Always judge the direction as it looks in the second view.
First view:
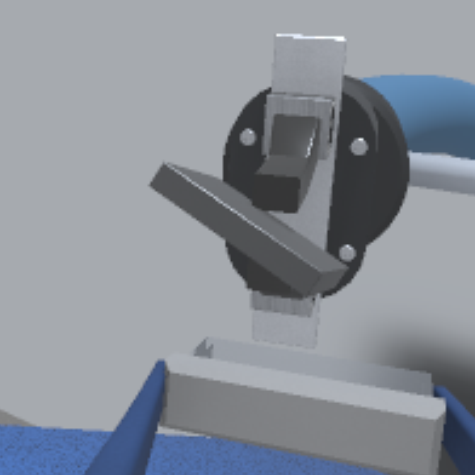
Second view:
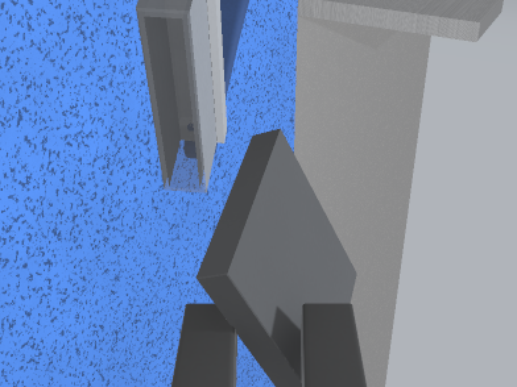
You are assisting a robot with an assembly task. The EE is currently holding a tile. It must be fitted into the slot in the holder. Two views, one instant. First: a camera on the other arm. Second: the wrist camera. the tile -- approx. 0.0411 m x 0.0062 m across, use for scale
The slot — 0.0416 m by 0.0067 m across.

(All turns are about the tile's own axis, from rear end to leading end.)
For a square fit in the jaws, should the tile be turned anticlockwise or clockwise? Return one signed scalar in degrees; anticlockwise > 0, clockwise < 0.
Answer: -26.1
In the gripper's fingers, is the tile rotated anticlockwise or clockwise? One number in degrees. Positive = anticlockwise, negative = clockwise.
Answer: +26.1
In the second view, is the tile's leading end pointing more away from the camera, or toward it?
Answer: away
